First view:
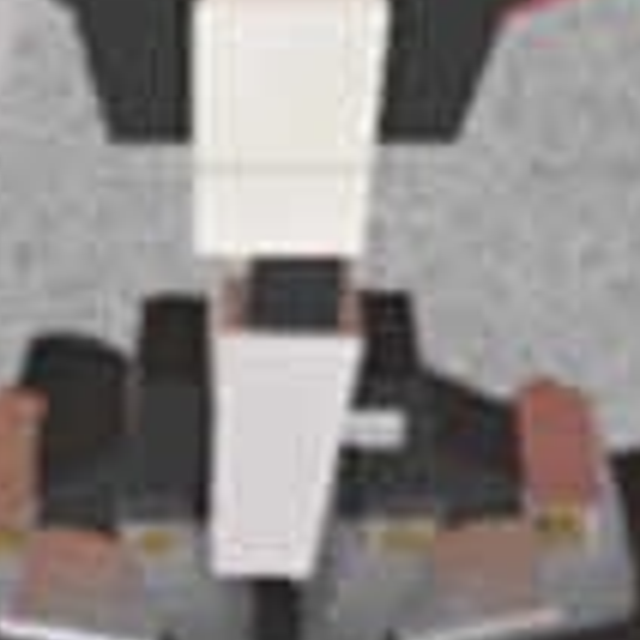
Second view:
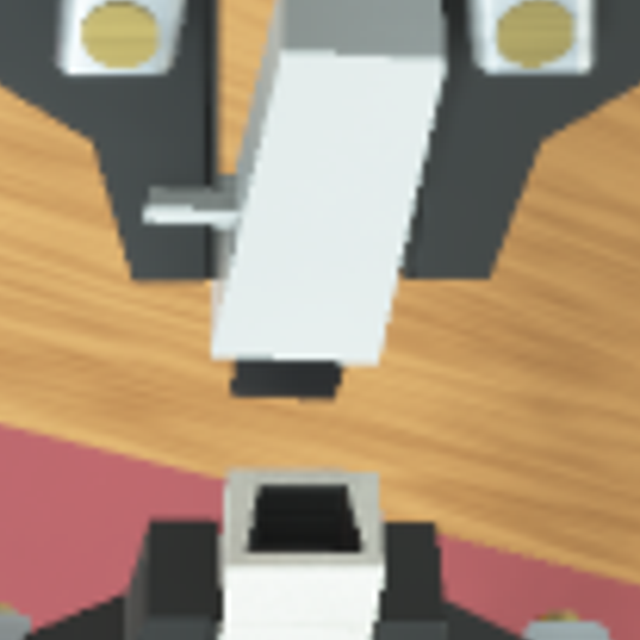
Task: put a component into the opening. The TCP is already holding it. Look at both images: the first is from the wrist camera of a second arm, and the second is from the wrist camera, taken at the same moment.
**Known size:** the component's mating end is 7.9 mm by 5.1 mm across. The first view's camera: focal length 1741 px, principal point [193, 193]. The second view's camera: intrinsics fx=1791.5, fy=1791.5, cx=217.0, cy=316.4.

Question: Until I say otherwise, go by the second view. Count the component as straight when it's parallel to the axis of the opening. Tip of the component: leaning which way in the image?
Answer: Left

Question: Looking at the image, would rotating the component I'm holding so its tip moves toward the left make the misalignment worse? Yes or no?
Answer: Yes

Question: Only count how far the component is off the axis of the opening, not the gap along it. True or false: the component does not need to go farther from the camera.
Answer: True

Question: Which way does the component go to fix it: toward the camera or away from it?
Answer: Toward the camera, 5.9 mm.

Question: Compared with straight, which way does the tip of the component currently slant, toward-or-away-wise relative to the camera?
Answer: Away from the camera

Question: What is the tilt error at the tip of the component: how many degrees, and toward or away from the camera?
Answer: 7° away from the camera

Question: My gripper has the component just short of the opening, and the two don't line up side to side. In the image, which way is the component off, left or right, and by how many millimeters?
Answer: Left, 3.0 mm

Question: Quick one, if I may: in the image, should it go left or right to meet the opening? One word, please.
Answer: right

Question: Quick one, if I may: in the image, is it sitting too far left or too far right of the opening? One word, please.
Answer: left
